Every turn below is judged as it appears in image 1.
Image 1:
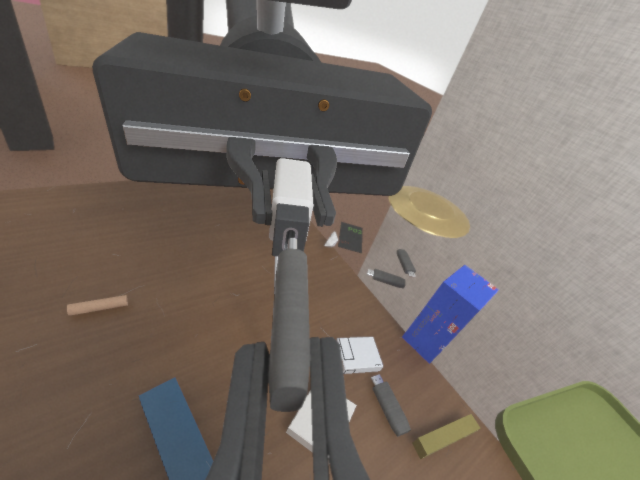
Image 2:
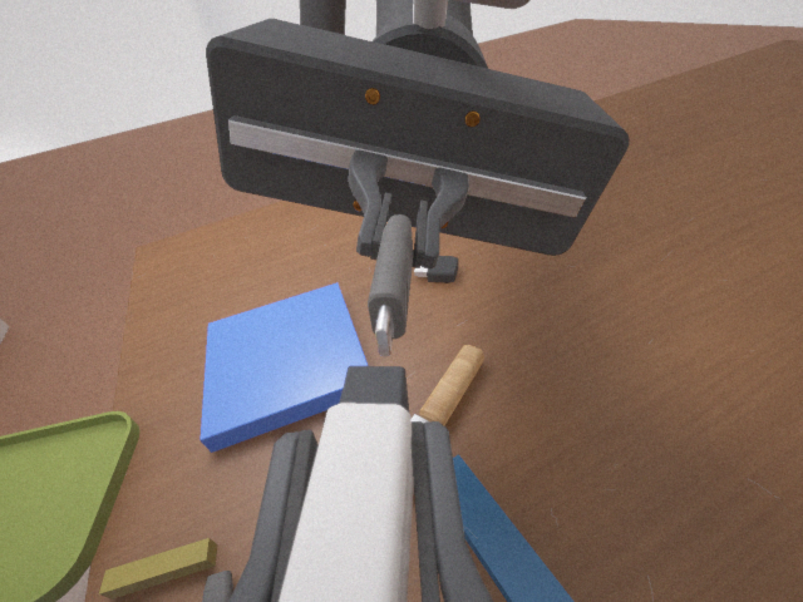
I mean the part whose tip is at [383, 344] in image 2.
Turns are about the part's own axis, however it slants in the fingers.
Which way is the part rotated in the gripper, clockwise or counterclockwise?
clockwise
